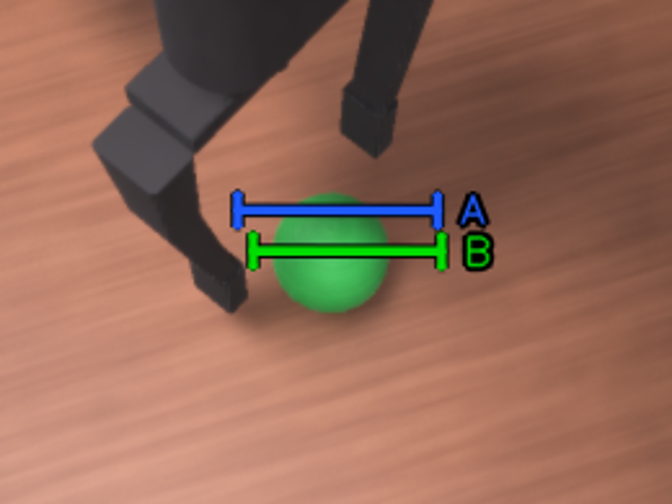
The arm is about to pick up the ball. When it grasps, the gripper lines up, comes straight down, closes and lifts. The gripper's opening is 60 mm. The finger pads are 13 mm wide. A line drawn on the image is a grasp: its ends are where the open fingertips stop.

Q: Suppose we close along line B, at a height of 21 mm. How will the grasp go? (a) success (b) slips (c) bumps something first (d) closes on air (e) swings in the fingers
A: a
